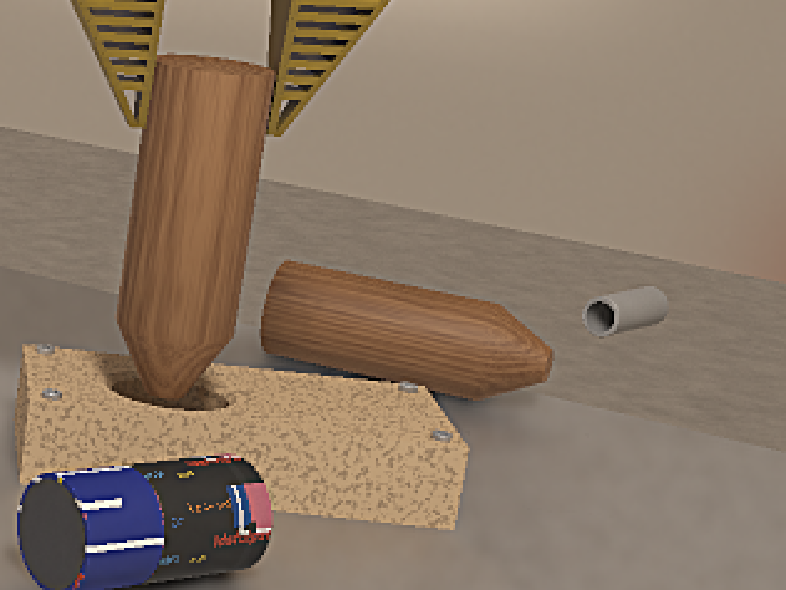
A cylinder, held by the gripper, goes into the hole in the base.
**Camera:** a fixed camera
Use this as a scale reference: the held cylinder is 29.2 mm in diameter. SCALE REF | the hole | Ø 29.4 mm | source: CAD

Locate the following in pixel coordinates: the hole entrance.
[170, 389]

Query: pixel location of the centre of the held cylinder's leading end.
[164, 393]

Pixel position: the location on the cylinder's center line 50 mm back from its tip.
[194, 196]

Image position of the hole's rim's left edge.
[112, 381]

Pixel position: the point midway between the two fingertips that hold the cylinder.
[204, 130]

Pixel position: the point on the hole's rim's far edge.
[172, 374]

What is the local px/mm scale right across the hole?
4.0

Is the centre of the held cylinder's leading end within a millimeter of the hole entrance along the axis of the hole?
yes

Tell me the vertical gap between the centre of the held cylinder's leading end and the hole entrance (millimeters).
0.6 mm

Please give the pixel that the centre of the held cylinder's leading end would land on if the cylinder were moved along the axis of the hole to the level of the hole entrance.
[164, 395]

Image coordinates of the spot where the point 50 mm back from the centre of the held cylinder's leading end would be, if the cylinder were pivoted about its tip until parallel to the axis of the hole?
[192, 196]

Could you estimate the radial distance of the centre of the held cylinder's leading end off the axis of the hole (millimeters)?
6.2 mm
